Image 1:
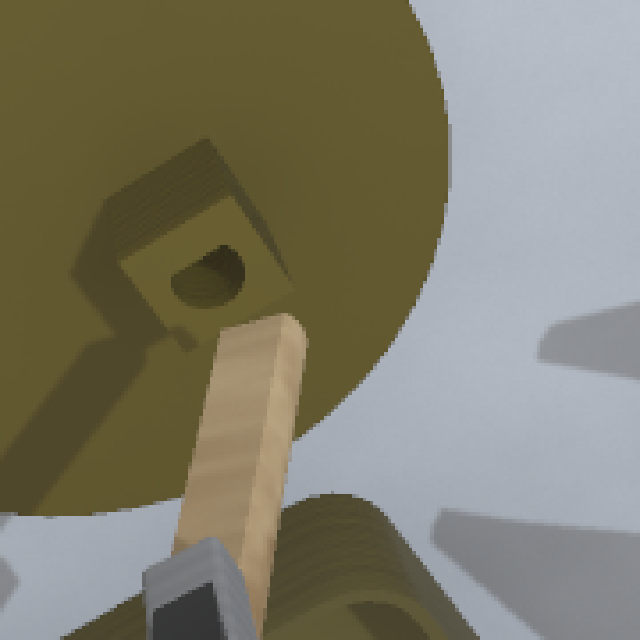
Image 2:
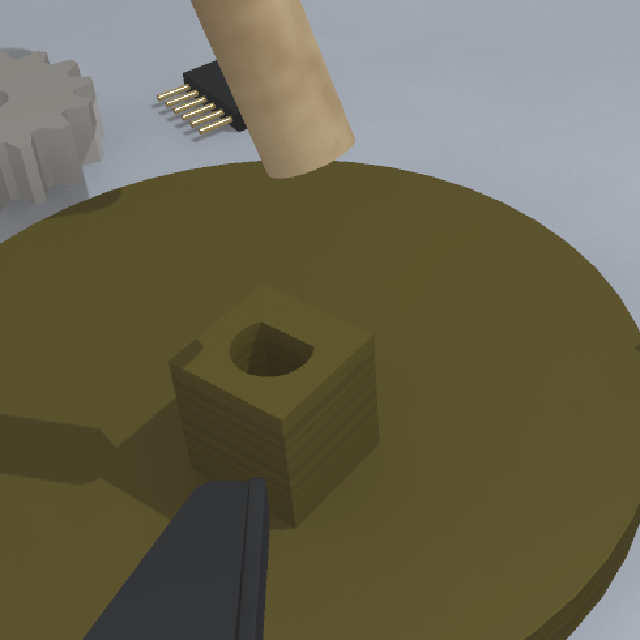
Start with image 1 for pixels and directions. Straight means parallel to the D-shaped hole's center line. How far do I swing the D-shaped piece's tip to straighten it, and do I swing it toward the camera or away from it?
6.7°, away from the camera
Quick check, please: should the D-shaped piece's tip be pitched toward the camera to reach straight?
No
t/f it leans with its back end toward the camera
false
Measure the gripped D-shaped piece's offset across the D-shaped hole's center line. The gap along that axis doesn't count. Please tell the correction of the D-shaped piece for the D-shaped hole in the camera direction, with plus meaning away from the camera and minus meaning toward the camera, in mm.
+5.8 mm
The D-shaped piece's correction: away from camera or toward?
Away from the camera.
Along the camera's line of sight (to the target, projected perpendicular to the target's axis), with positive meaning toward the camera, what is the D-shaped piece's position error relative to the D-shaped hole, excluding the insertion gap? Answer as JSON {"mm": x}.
{"mm": 5.8}
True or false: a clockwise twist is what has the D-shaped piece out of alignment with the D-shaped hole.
True
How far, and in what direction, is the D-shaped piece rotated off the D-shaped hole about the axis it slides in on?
2.1 degrees clockwise
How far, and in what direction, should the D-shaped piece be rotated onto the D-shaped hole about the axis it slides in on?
2.1 degrees counterclockwise
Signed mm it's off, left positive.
-4.2 mm
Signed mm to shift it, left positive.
4.2 mm
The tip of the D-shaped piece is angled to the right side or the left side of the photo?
It is angled to the right side.
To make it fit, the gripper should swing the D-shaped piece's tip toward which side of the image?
Left
